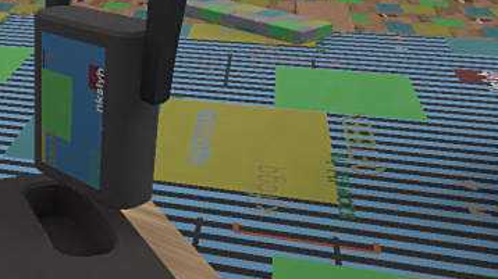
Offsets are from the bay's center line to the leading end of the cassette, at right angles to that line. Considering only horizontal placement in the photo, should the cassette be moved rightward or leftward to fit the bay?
It should be moved leftward.
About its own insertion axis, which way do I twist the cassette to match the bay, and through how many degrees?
Clockwise, through 20 degrees.
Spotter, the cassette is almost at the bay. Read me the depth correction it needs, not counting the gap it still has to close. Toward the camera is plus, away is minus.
+6.4 mm
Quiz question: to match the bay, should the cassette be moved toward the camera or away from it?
Toward it
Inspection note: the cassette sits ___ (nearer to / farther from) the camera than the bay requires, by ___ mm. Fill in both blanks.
Farther from, 6.4 mm
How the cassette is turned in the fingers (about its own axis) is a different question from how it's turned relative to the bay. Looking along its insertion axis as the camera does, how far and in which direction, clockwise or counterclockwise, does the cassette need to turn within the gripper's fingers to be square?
It needs to turn 8° clockwise in the fingers.
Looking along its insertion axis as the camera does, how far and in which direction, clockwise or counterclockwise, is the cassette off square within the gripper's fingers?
It's 8° counterclockwise off square in the fingers.
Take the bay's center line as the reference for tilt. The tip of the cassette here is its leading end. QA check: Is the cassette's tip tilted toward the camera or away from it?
The tip is tilted 3° toward the camera.
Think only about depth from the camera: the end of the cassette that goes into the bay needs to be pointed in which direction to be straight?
Away from the camera
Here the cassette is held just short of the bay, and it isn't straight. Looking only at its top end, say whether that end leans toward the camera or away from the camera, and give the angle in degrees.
Away from the camera, 3°
